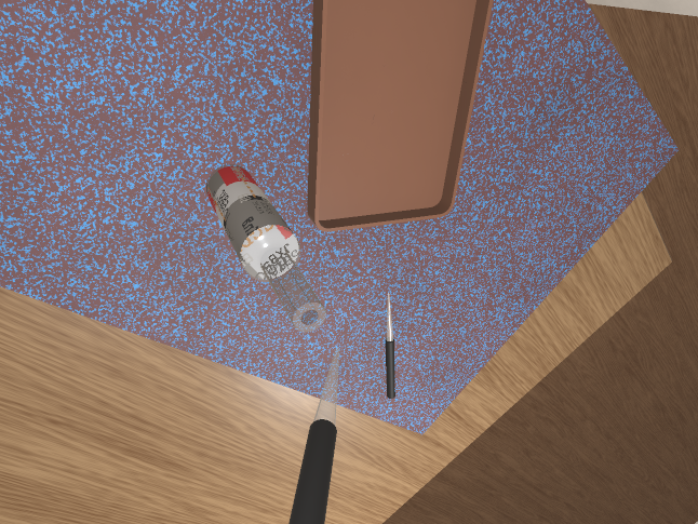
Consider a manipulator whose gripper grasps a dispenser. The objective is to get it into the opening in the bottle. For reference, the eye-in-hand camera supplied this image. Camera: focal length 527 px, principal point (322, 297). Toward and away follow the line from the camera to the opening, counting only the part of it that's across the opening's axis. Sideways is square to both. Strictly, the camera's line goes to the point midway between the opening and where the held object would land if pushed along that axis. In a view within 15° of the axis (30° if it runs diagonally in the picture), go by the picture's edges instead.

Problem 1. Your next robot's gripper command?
Tilt the dispenser's tail end 18.5 degrees right and 23.5 degrees away from the camera, pivoting on its leading end. Shift the dispenser 2.6 mm left and 3.8 mm away from the camera. Then push it straight in.
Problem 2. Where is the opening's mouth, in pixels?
(309, 317)
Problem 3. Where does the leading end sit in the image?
(337, 349)
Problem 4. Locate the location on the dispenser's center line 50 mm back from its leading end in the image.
(322, 437)
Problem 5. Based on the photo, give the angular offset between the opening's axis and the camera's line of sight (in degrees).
40.2 degrees
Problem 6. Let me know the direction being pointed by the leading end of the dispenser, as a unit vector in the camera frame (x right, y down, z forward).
[0.11, -0.37, 0.92]
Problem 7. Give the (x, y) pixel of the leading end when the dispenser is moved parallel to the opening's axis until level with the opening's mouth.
(311, 307)
